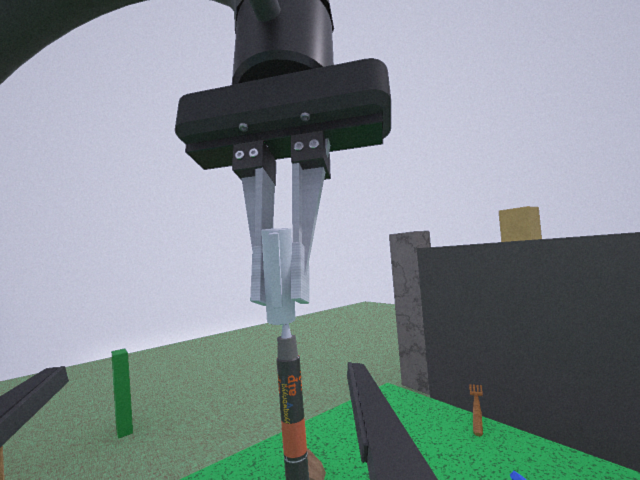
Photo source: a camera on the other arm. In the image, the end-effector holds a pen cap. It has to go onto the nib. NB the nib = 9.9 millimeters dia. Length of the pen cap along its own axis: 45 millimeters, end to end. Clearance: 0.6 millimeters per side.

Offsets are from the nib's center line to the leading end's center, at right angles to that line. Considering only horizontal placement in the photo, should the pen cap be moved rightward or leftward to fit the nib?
It should be moved rightward.
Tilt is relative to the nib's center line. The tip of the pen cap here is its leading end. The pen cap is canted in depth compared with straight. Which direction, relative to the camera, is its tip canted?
Away from the camera
